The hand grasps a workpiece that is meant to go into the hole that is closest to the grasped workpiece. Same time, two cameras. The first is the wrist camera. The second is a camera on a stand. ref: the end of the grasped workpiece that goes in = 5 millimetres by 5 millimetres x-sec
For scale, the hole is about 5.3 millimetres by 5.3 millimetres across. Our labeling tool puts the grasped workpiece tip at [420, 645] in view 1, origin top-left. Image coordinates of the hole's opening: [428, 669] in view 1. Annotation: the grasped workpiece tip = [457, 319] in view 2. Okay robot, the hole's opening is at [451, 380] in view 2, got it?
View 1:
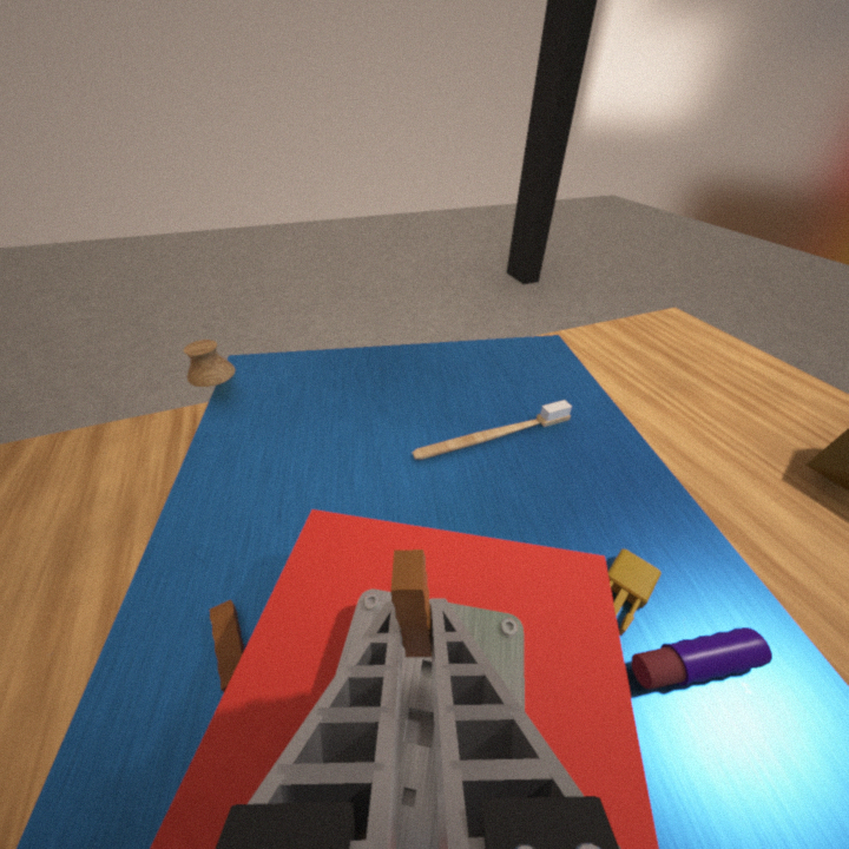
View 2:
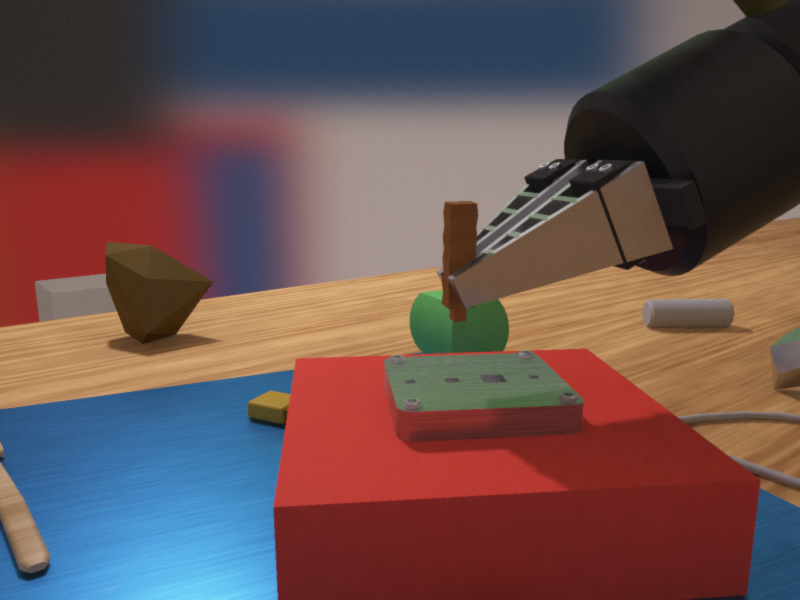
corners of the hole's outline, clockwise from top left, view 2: [444, 378], [457, 377], [459, 382], [446, 382]
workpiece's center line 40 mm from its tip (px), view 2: [460, 214]
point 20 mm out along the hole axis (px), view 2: [452, 330]
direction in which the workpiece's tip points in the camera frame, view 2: [0.00, 0.96, 0.28]
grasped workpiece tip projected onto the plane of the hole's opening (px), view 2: [456, 382]
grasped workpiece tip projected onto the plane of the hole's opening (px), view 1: [420, 672]
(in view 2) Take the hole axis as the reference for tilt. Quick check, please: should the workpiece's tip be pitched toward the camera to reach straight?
Yes
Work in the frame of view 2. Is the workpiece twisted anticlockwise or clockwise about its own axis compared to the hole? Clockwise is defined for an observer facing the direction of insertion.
anticlockwise
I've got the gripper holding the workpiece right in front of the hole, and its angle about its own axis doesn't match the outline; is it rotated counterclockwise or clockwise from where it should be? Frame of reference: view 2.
It's rotated 9° counterclockwise from where it should be.
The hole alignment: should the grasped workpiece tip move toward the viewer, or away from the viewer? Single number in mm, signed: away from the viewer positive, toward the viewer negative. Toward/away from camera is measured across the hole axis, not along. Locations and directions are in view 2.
2
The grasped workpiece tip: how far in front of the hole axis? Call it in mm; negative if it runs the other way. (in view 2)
2
